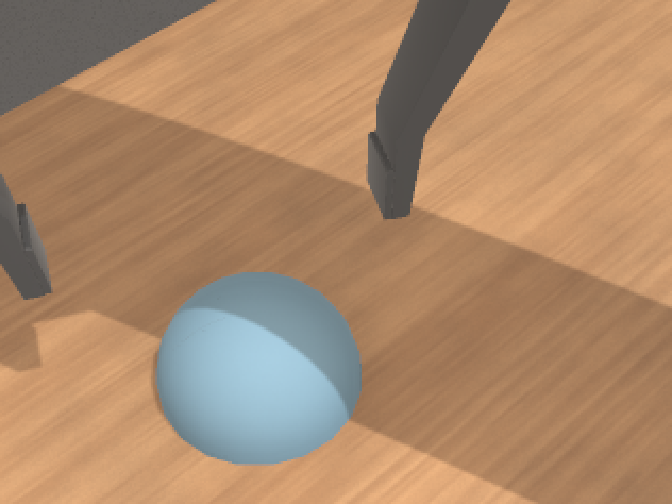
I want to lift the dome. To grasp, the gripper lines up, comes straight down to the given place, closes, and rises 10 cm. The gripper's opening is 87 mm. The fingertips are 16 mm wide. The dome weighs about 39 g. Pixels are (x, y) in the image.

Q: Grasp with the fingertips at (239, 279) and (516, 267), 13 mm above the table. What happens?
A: A finger hits the dome on the way in.
